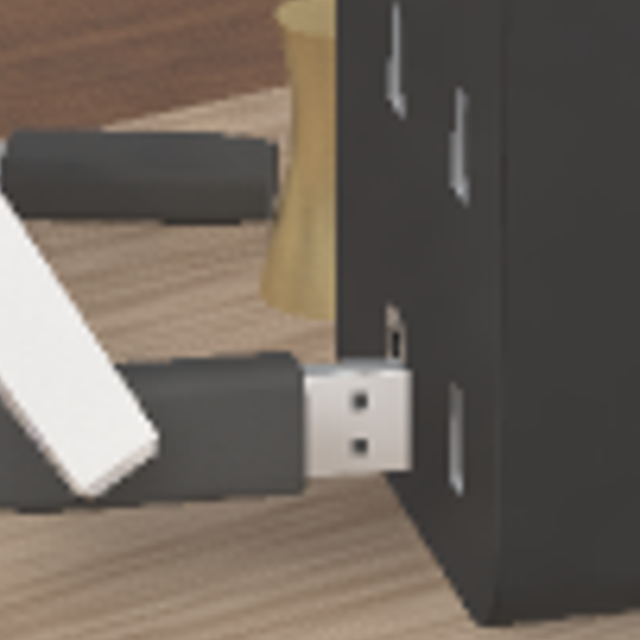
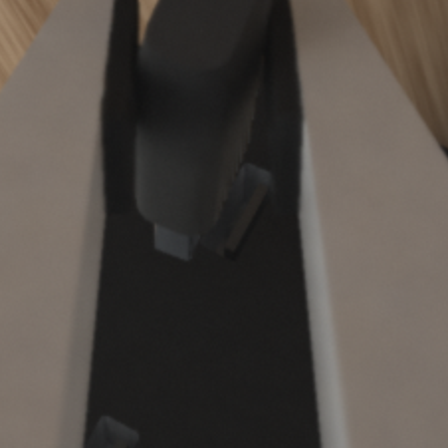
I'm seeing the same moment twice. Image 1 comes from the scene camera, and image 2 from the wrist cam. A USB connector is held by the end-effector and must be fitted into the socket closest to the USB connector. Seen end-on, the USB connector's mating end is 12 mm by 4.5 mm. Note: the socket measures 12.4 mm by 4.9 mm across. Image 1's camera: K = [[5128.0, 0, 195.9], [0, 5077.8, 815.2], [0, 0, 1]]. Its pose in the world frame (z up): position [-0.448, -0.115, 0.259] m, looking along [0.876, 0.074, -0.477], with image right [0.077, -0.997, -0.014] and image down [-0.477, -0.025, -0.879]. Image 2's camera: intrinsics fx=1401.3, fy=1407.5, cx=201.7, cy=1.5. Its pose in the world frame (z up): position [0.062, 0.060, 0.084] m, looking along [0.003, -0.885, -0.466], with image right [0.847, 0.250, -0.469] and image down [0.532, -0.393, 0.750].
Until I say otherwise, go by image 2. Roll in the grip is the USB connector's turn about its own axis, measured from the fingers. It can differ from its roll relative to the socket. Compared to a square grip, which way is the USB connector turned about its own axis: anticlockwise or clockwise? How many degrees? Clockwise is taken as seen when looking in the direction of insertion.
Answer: Clockwise, 21.5°

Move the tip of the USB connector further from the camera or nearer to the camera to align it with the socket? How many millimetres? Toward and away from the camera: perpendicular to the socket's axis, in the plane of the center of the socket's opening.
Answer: Further, 3 mm

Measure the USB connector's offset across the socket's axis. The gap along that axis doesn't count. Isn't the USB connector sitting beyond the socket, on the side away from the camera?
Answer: No

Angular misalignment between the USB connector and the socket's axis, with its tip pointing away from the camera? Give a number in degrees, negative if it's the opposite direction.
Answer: 1.7

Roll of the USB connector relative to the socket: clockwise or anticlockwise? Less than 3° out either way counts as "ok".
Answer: Anticlockwise

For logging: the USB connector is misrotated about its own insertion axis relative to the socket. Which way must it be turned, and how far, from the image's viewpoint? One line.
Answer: clockwise 6.6 degrees
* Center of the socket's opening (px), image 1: [456, 438]
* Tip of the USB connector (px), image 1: [405, 414]
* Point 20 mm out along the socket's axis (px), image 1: [283, 456]
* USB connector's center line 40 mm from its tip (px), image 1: [48, 441]
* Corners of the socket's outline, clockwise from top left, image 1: [451, 379], [463, 396], [462, 496], [450, 479]
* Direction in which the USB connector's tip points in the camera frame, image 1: [0.99, -0.09, 0.14]
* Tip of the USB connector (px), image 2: [190, 210]
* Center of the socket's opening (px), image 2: [240, 210]
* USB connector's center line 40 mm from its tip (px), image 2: [203, 46]
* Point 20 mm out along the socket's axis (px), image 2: [243, 137]
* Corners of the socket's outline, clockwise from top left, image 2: [245, 161], [281, 178], [235, 262], [198, 244]
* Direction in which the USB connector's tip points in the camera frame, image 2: [-0.04, 0.51, 0.86]
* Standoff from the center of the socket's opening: 7 mm
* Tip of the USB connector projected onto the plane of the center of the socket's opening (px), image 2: [191, 233]
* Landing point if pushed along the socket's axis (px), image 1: [466, 408]

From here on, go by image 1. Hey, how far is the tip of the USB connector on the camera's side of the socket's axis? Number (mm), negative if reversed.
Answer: 6
